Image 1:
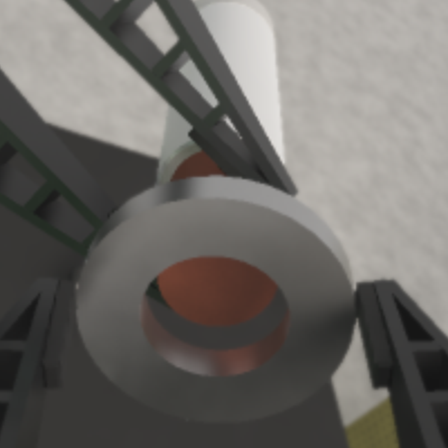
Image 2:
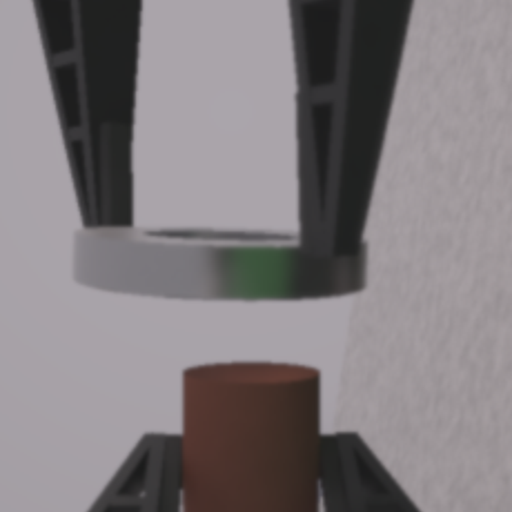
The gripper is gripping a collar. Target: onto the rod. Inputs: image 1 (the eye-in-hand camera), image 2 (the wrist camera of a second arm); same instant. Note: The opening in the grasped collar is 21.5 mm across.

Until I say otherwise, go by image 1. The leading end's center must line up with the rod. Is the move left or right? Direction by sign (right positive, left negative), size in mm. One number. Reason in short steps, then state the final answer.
Leading end at (217, 293), rod at (217, 278)
Gap along the axis ≈ 12.8 mm
Pushed straight on, it lands at (219, 248)
Its miss has a component of 0.2 px right
Scale that way ≈ 6.29 px/mm
Offset = 0.2 / 6.29 = 0.0 mm
=> 0.0

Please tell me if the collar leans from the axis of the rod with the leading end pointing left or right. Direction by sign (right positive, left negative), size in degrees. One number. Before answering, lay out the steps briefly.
Leading end at (217, 293)
10 mm back along its center line: (213, 332)
If it were straight, that would be at (216, 332)
The difference has a component of 3.1 px left
At about 7.19 px/mm, that's 3.1 / 7.19 = 0.4 mm
Its tail end leans asin(0.4 / 10) = 2° that way, so its leading end points right
=> 2

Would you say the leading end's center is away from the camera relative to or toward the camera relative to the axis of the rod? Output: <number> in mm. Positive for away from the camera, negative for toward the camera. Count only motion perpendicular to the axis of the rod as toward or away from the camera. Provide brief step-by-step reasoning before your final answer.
Image 1: leading end at (217, 293), rod at (217, 278)
Image 2: leading end at (219, 283), rod at (251, 371)
Let g be the gap along the axis, d the offset away from image 1's camera, and s the offset to the right in image 1
s ≈ 0.0 mm
In image 1 it looks 2.3 mm out along the axis: 0.55 g + 0.84 d = 2.3
In image 2 it looks 12.1 mm out along the axis: 0.99 g + 0.1 d + 0.12 s = 12.1
Solving: g = 12.8 mm, d = -5.6 mm
=> -5.6

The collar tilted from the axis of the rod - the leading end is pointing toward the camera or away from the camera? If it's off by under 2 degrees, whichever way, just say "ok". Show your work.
If it were straight, the collar would be seen about 34° from end-on
It's seen about 34° from end-on
Its tail end leans 34 - 34 = 0°
=> ok

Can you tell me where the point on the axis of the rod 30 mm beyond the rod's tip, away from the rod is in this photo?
(213, 395)

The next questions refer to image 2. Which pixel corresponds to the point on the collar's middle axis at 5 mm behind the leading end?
(220, 246)

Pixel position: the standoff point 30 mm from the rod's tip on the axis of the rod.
(251, 158)

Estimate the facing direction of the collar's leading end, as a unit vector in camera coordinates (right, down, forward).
[-0.03, 1.00, -0.06]

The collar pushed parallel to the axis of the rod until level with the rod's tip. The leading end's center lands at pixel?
(219, 375)

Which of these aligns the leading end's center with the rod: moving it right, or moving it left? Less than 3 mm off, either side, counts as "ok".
Right

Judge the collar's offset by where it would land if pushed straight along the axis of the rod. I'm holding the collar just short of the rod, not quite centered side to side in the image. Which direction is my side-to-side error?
Leftward.
